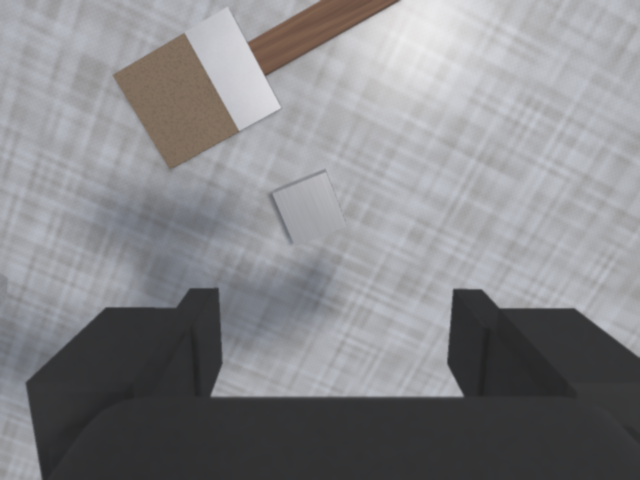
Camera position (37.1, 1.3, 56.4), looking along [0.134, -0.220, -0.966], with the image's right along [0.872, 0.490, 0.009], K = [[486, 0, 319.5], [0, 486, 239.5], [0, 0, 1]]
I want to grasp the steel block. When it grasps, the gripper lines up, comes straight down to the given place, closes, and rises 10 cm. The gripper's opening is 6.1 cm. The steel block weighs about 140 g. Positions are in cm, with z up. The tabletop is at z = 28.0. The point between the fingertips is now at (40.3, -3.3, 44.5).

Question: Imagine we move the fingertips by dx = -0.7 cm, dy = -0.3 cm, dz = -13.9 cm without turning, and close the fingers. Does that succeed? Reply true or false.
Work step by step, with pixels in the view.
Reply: Open fingertips: (254, 215) and (367, 216)
Their height above the table: 2.6 cm
Way in: clear.
Between the pads: nothing. They close 0.9 cm short of it.
Answer: false

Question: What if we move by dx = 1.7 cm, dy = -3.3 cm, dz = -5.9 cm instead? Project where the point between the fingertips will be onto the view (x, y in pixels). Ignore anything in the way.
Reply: (326, 349)

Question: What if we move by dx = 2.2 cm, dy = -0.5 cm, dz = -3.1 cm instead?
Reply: (379, 329)
